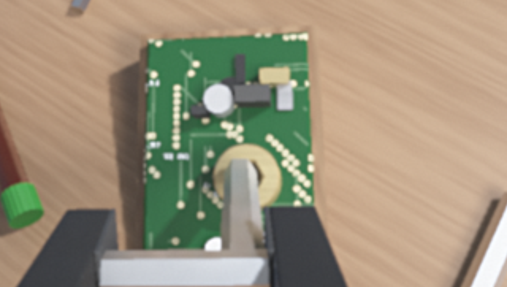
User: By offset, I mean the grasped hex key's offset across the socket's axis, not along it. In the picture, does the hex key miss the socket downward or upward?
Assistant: It misses upward in the picture.
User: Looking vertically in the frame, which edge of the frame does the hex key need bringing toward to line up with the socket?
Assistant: The bottom edge
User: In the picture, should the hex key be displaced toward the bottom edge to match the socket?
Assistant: Yes
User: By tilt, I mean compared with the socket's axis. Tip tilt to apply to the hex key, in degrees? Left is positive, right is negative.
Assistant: -5.5°
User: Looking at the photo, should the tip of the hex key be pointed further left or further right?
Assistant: It should be pointed further right.
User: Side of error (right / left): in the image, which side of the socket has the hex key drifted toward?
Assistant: Left
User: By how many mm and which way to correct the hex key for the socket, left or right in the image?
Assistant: 1.1 mm right
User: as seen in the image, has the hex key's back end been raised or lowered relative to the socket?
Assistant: it's been lowered.
